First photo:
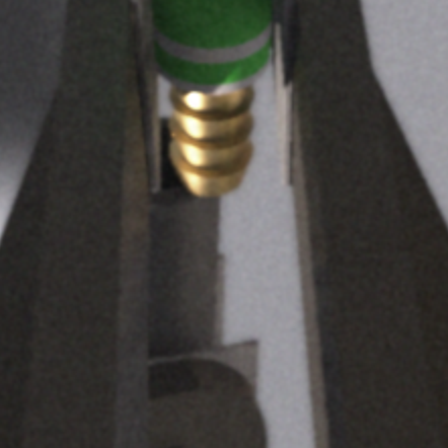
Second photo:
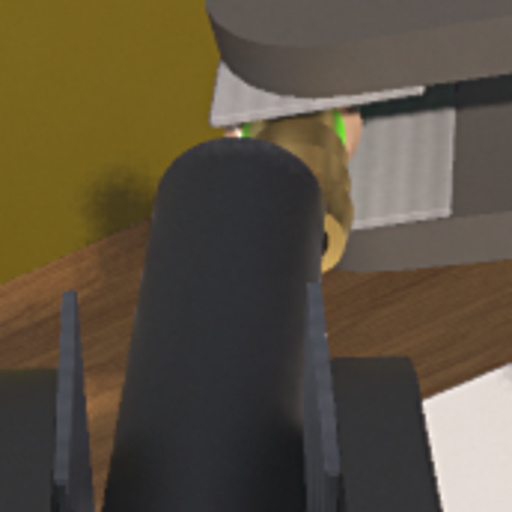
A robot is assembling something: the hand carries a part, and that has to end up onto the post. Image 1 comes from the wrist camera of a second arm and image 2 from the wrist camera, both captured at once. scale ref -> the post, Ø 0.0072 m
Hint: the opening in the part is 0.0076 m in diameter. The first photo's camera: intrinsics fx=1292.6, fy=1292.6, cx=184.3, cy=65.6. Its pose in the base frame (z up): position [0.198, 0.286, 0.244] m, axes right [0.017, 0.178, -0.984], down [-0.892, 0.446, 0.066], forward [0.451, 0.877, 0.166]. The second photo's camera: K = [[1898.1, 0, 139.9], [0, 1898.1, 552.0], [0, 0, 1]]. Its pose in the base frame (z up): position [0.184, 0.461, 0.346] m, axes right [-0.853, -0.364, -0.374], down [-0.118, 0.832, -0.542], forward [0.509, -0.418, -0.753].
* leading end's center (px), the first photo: (162, 157)
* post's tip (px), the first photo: (212, 174)
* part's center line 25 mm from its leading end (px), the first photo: (162, 324)
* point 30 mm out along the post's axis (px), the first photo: (212, 394)
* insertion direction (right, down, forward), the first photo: [-0.02, -0.79, -0.61]
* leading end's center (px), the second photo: (240, 206)
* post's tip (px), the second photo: (301, 243)
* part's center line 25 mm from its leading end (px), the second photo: (207, 477)
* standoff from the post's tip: 0.6 mm
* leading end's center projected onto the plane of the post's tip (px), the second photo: (239, 200)
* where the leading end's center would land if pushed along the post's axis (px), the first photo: (162, 152)

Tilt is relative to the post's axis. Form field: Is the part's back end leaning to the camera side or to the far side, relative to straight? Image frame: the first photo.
The back end leans 5° to the far side.

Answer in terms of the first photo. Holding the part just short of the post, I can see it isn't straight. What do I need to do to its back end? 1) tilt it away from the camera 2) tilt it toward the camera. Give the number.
2

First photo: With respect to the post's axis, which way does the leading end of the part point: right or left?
right

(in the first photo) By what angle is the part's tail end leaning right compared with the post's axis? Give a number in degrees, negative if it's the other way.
-2

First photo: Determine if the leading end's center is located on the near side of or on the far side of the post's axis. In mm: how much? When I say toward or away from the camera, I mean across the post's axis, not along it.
far side, 3.0 mm
